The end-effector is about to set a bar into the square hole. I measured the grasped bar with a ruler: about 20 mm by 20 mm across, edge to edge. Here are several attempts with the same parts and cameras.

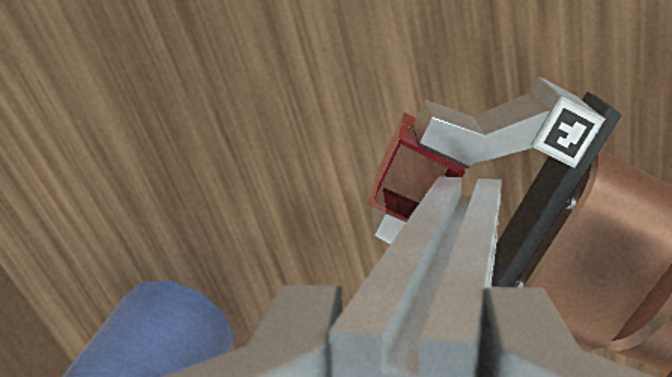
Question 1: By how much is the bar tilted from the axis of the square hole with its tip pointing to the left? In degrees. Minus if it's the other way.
-6
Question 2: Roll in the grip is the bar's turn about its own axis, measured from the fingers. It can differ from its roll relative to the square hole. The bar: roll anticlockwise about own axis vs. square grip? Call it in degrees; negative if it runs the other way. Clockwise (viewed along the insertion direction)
-1
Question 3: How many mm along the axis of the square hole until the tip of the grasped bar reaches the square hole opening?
4.0 mm

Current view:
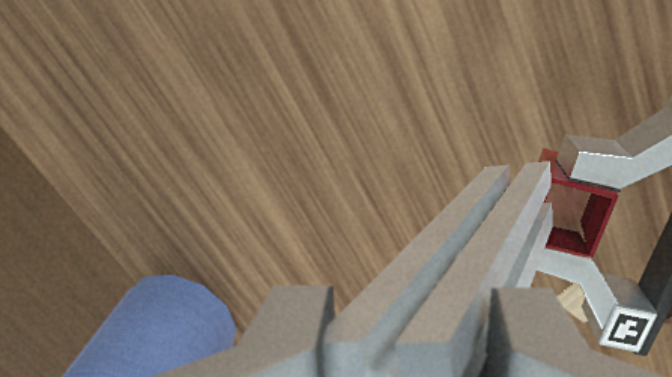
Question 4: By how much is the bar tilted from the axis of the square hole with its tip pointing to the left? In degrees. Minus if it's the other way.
-8
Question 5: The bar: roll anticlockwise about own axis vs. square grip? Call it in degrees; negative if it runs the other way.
9
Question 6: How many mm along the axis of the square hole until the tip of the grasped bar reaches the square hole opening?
14.3 mm

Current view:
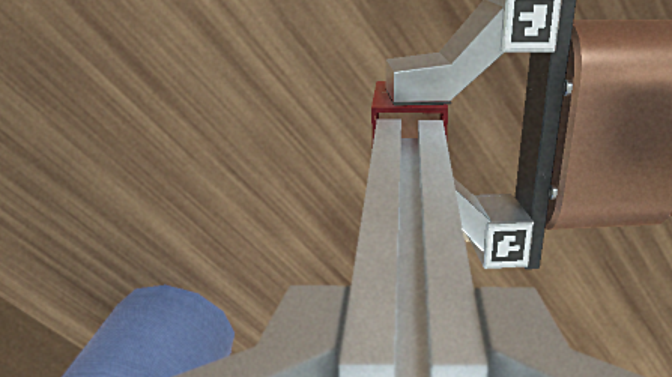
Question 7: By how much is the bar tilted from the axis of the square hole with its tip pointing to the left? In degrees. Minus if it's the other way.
0
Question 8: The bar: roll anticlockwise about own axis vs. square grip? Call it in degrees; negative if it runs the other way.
0
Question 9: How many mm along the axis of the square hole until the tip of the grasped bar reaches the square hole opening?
6.6 mm

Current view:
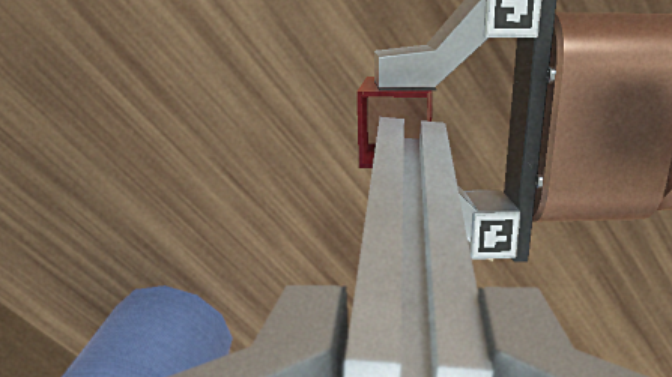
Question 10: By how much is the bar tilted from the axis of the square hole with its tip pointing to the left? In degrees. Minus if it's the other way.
1
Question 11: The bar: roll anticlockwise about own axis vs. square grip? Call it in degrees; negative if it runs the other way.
-5
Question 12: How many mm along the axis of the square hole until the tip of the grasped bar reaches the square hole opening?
Unclear when looking along the axis: about 0 to 18 mm. A side view would help.

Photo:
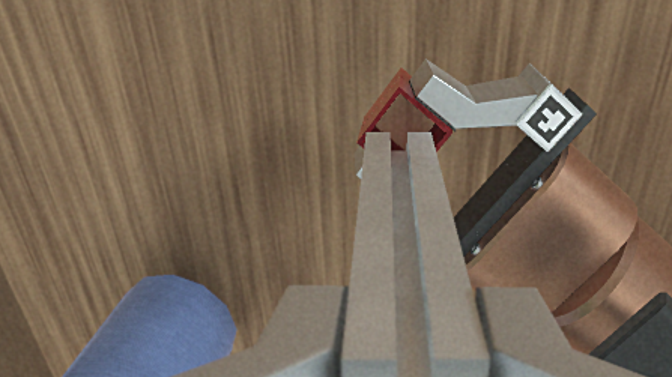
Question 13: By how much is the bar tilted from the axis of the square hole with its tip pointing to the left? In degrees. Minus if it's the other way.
2
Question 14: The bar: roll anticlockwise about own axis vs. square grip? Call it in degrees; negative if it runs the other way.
0
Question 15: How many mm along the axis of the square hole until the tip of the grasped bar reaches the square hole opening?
Unclear when looking along the axis: about 8 to 33 mm. A side view would help.

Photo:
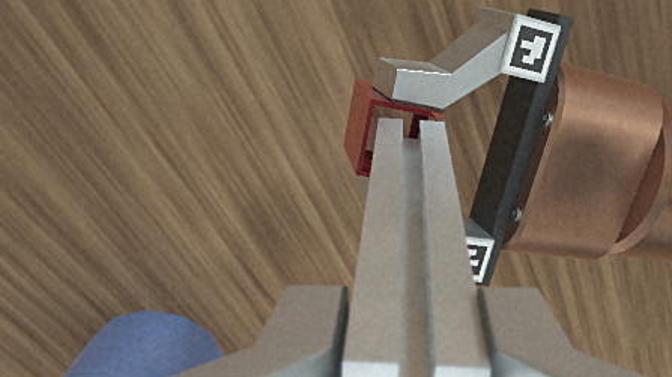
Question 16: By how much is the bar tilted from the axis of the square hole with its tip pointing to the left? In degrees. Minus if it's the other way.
-11
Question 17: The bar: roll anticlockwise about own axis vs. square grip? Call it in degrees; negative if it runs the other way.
-3
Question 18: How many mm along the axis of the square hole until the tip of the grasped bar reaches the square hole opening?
7.8 mm

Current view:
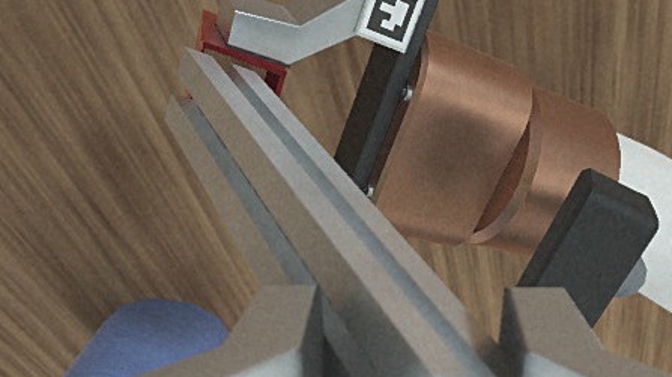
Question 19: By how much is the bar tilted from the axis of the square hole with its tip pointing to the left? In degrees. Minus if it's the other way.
15
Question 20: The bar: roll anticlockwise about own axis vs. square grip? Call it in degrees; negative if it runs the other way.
-29
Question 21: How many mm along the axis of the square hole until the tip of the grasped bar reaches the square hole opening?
5.4 mm
